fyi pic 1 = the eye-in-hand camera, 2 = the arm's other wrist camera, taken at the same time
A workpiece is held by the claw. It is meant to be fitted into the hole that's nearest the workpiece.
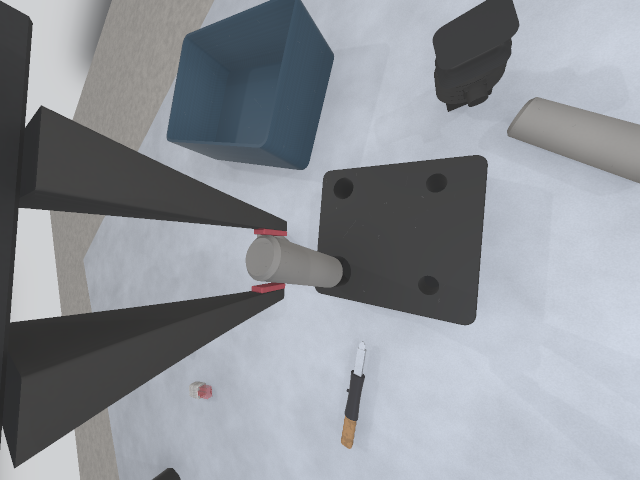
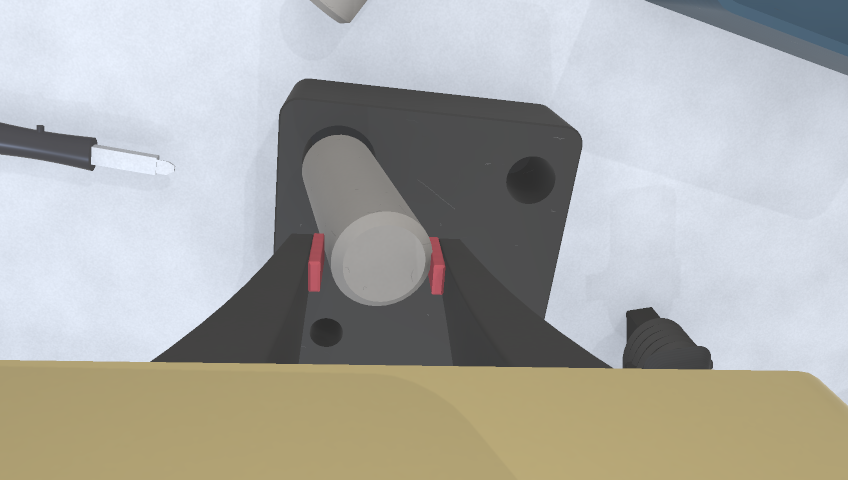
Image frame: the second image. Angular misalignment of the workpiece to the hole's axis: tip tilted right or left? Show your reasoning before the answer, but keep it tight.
Tip at (338, 168)
50 mm back along its center line: (371, 236)
If it were straight, that would be at (328, 237)
The difference has a component of 42.4 px right
At about 4.77 px/mm, that's 42.4 / 4.77 = 8.9 mm
Its rear end leans asin(8.9 / 50) = 10° that way, so its tip points left
So: left

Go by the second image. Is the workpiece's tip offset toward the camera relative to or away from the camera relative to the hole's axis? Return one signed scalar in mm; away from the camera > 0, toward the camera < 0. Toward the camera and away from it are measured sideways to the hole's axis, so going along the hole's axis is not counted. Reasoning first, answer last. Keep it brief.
The second image: tip at (338, 168), hole at (339, 162)
The first image: tip at (329, 272), hole at (336, 271)
Let g be the gap along the axis, d the offset away from the second image's camera, and s the offset to the right in the second image
s ≈ -0.1 mm
In the second image it looks 1.9 mm out along the axis: 0.28 g + 0.96 d = 1.9
In the first image it looks 4.5 mm out along the axis: 0.46 g - 0.84 d - 0.3 s = 4.5
Solving: g = 8.7 mm, d = -0.6 mm
So: -0.6
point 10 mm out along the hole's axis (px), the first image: (329, 272)
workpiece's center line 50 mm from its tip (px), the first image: (280, 261)
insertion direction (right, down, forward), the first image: [0.51, 0.04, 0.86]
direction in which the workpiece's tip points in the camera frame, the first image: [0.50, 0.22, 0.83]
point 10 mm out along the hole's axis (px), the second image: (338, 172)
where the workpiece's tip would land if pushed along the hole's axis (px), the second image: (339, 160)
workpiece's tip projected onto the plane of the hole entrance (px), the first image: (335, 271)
